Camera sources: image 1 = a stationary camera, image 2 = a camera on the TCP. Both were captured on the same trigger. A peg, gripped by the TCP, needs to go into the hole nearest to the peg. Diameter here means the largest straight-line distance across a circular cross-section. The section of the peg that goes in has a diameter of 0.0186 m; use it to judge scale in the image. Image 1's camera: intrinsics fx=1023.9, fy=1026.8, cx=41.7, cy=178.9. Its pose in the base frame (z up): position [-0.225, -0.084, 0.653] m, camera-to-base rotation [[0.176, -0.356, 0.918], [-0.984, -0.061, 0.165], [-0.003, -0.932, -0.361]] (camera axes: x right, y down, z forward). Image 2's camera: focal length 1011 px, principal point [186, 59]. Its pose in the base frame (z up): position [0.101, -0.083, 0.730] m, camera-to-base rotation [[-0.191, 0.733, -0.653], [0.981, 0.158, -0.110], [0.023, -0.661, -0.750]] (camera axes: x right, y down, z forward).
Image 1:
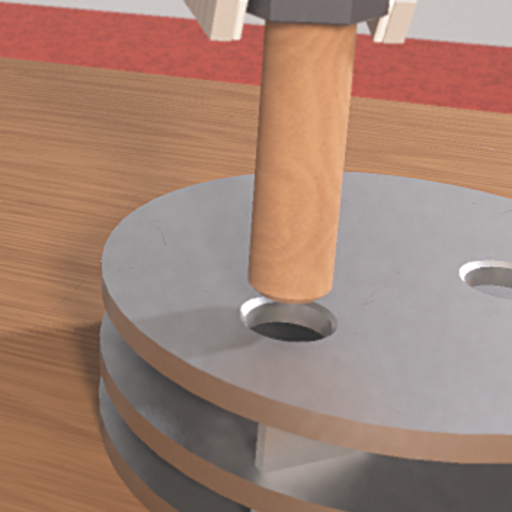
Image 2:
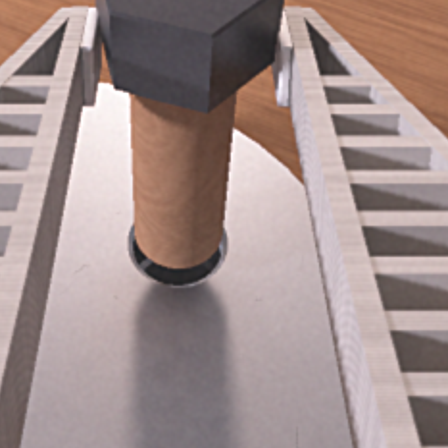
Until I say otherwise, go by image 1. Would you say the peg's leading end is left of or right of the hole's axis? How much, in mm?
Left, 1 mm
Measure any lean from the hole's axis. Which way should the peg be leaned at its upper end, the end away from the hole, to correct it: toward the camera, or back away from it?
Toward the camera
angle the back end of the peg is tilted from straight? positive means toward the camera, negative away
-2°
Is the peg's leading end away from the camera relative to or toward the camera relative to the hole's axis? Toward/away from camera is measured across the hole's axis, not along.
Away
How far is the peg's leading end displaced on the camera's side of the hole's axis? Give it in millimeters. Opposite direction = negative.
-1
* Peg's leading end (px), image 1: [288, 289]
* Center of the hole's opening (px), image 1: [288, 317]
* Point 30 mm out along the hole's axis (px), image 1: [300, 195]
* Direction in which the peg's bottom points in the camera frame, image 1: [0.00, 0.95, 0.32]
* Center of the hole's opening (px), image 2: [177, 242]
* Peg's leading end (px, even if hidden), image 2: [178, 232]
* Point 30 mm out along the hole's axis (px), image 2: [180, 160]
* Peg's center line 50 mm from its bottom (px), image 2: [183, 87]
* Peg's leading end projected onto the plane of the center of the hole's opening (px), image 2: [178, 248]
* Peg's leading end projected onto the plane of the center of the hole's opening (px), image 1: [286, 314]
